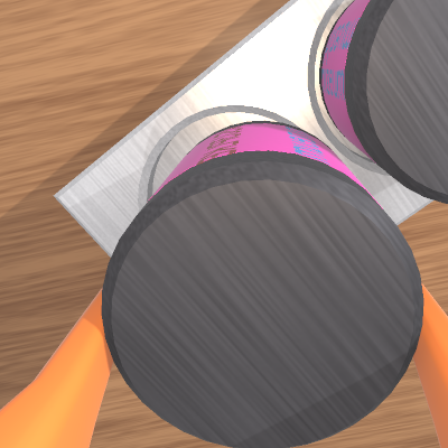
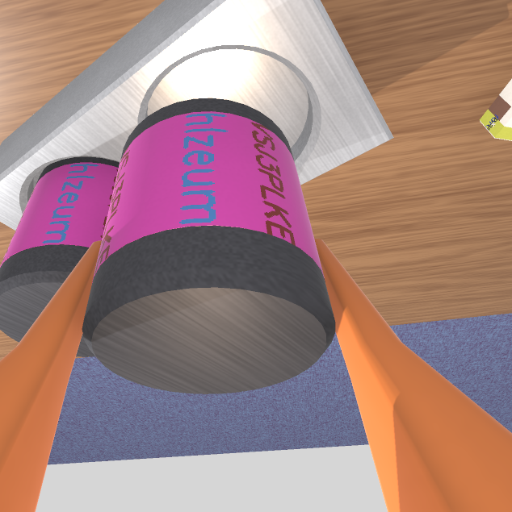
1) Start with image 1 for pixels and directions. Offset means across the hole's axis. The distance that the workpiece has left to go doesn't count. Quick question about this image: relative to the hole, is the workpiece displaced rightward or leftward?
It's displaced rightward.
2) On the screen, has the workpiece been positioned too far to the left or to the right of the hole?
It has been positioned too far to the right.
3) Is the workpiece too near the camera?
Yes
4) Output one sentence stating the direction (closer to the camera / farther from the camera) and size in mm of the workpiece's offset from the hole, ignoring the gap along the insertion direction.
The workpiece is 2.2 mm closer to the camera.
